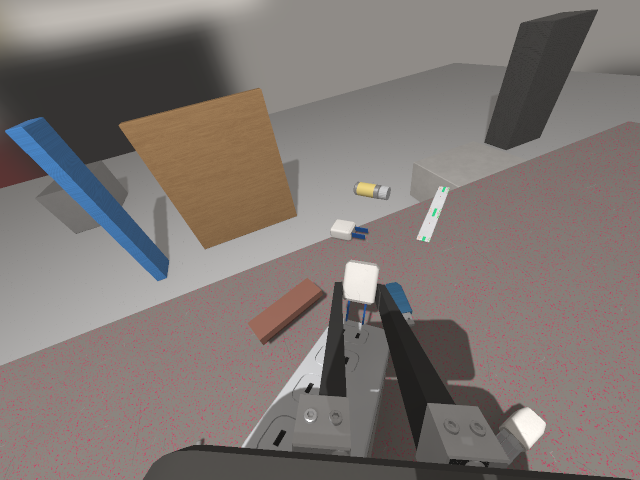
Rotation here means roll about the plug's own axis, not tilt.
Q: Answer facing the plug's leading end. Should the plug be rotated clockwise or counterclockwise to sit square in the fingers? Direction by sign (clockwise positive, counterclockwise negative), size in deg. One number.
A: 11
